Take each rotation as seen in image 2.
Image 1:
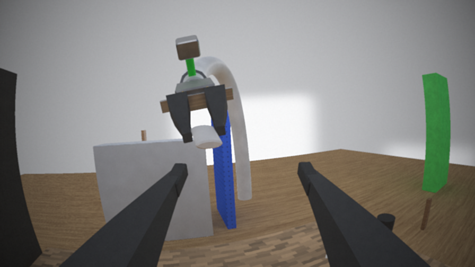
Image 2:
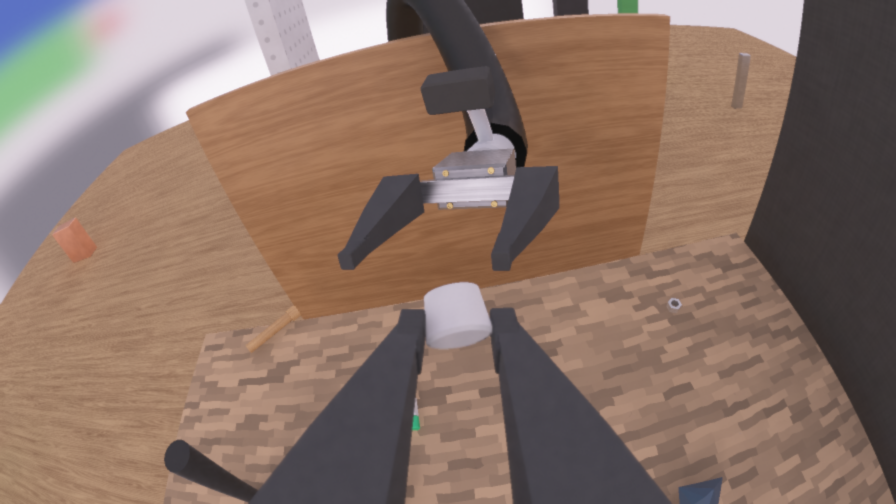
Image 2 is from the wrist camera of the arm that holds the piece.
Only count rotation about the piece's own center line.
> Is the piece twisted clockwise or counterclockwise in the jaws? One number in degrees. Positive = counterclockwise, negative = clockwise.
10

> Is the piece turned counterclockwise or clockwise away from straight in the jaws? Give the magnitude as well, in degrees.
counterclockwise, 10°
